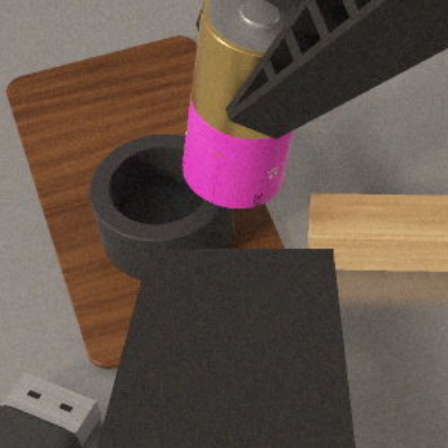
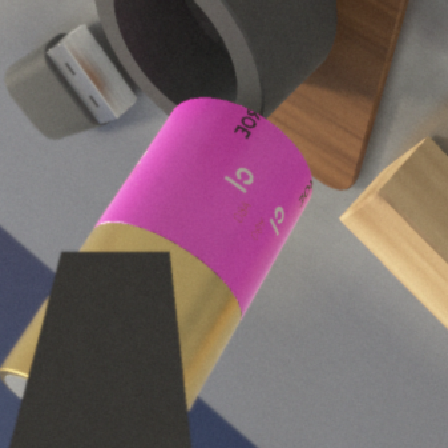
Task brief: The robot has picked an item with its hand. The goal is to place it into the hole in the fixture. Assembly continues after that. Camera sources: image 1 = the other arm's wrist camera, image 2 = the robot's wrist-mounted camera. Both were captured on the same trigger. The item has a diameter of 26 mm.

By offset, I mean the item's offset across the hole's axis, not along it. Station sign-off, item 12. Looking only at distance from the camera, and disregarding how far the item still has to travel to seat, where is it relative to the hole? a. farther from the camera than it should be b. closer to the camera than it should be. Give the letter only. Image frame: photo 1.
b
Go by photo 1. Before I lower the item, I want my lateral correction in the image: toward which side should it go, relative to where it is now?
The left.
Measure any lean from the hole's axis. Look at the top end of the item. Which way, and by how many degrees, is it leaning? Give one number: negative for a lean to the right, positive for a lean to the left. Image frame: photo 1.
-12°
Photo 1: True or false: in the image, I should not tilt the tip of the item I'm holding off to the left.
True
